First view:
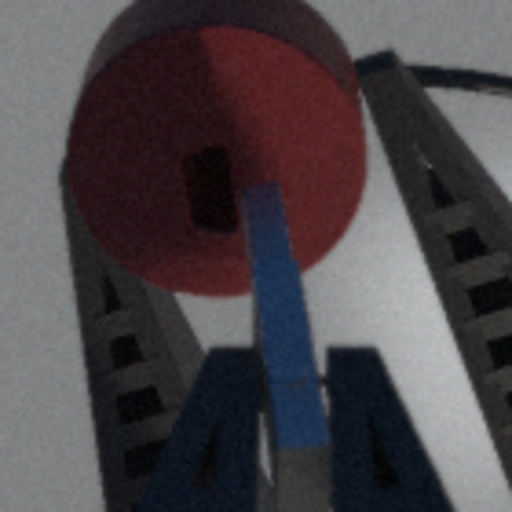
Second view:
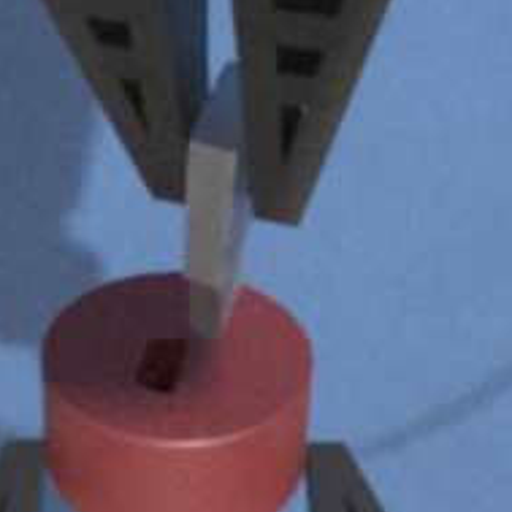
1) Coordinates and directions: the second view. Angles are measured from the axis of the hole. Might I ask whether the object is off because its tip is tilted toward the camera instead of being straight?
No

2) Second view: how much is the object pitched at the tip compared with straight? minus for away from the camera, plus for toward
-19°

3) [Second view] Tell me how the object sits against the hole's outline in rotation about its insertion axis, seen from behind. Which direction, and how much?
Clockwise, 6 degrees

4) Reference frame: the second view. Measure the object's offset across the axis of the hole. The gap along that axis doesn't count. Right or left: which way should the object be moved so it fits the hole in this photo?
left

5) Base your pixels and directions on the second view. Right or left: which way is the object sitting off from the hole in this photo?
right

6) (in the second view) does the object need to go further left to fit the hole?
yes
